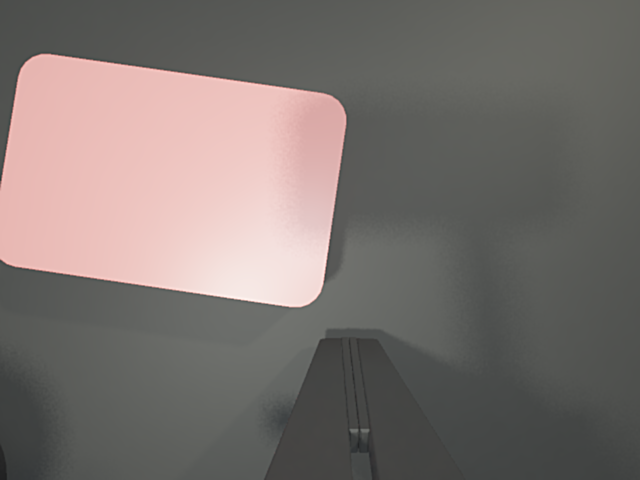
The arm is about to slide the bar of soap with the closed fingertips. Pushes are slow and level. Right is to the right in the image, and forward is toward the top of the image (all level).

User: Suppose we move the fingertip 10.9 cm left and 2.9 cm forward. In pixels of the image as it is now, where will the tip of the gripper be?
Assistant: (20, 258)

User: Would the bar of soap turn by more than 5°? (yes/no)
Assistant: no
